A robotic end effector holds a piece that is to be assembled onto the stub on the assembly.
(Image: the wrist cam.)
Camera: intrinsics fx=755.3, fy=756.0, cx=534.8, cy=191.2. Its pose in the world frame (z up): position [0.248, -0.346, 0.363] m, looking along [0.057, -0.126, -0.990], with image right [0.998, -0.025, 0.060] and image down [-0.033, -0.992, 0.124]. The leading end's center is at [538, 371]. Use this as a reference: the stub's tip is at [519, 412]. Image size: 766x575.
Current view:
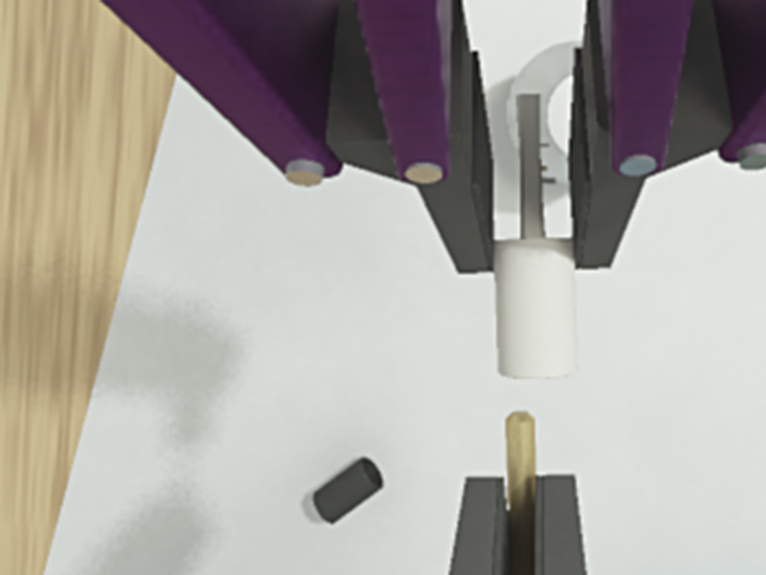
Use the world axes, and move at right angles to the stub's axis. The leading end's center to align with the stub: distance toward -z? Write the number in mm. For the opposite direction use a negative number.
2.3
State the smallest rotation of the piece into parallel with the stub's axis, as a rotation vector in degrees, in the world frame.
[0, 0, 0]
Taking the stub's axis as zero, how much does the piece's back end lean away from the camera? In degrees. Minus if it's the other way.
0
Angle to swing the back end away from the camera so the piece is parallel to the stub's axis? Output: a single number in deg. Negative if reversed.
0
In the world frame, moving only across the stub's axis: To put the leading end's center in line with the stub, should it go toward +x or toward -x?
-x
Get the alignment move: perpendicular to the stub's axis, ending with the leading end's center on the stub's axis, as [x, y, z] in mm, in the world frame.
[-3.6, -0.4, -2.3]
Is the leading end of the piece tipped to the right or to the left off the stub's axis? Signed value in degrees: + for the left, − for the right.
0
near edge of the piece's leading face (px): [538, 379]
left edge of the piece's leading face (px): [497, 373]
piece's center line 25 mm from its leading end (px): [533, 235]
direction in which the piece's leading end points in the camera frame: [0.04, 1.00, -0.05]
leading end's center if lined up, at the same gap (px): [518, 370]
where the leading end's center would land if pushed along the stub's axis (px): [539, 414]
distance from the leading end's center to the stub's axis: 4.3 mm
